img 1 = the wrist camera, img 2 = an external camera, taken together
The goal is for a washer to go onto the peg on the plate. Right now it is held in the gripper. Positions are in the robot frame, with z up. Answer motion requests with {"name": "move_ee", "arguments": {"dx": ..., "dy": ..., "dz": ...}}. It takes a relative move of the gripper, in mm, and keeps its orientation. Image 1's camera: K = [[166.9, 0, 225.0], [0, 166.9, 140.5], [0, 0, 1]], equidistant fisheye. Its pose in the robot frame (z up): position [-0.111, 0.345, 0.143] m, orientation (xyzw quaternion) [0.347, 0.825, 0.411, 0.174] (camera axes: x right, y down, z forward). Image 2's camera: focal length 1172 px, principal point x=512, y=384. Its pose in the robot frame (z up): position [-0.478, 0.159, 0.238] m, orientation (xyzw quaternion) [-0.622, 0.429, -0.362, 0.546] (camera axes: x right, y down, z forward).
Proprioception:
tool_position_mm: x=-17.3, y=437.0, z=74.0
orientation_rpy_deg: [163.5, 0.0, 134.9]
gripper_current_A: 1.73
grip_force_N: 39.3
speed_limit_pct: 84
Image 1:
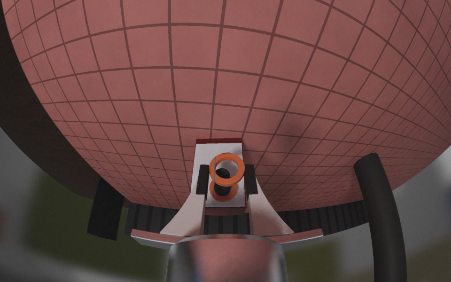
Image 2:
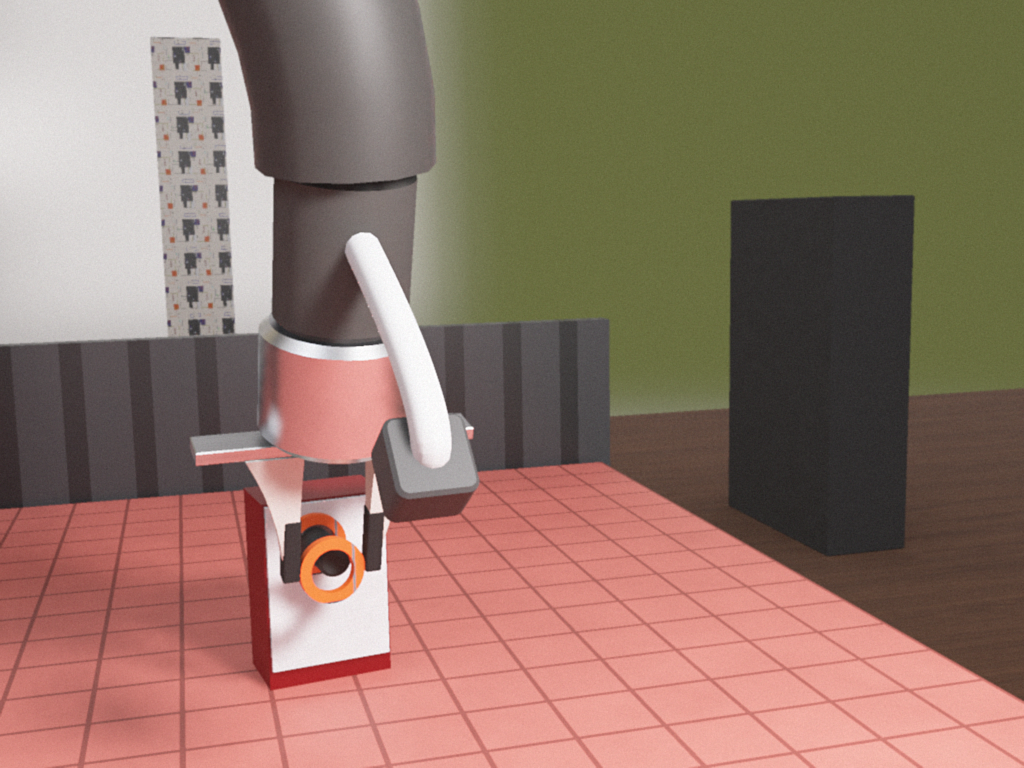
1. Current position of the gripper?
x=-17.3, y=437.0, z=74.0
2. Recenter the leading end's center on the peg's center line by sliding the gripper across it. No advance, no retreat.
{"name": "move_ee", "arguments": {"dx": 4.1, "dy": -3.9, "dz": -0.1}}
